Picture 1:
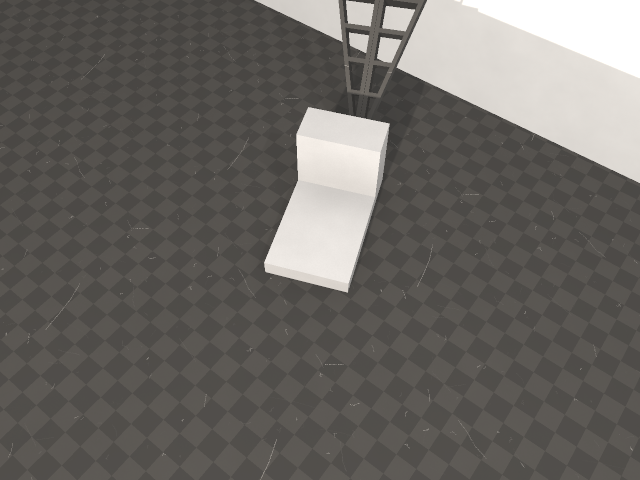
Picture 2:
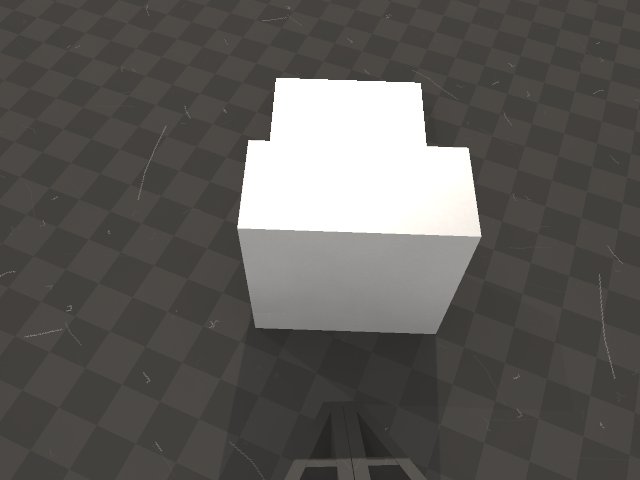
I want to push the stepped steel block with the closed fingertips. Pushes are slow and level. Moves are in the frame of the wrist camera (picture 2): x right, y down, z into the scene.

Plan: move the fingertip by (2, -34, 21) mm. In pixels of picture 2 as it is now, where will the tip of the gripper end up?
(344, 297)

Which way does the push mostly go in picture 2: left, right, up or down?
up

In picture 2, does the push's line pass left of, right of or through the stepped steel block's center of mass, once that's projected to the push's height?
Through it

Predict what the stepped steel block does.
It slides along with almost no turn.

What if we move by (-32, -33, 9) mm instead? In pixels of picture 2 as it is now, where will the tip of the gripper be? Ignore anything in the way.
(225, 305)

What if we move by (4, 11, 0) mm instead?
(357, 474)
